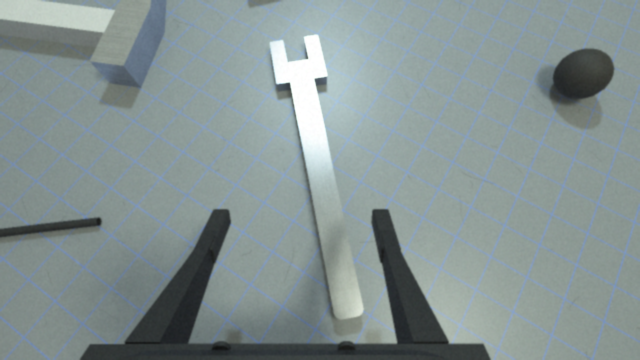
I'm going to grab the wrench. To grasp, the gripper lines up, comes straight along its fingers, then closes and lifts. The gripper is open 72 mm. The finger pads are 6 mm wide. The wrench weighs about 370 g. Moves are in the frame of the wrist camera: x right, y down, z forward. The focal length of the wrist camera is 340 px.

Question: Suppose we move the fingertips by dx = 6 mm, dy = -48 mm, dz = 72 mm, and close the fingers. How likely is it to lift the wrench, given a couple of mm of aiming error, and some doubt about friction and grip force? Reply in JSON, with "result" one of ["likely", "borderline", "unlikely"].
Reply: {"result": "likely"}

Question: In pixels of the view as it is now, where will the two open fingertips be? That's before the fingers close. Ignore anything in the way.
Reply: (265, 139) and (365, 139)
